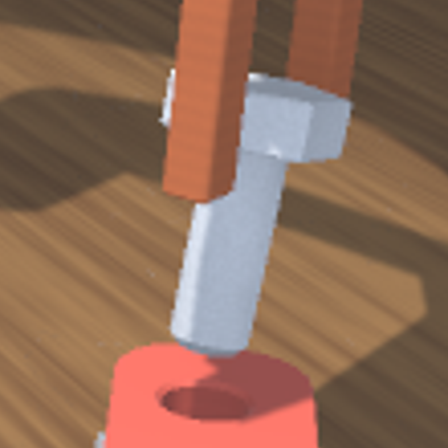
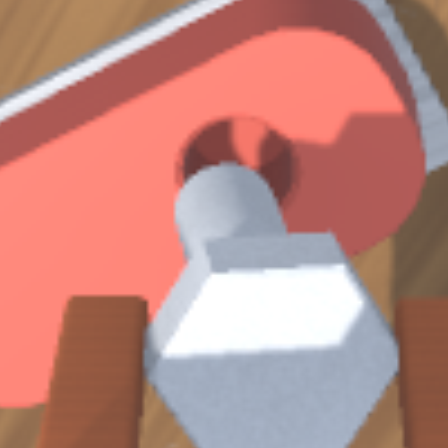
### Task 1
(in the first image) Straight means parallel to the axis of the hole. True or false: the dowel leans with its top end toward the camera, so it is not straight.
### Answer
False
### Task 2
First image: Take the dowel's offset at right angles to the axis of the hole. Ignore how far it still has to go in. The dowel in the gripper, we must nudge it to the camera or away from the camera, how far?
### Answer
Away from the camera, 1.4 mm.
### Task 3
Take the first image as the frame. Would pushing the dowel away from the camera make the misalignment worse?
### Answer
No
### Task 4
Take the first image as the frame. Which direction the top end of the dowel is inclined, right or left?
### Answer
It is inclined to the right.
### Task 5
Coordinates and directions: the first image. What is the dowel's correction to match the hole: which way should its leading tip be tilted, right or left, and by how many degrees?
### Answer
Right, 5 degrees
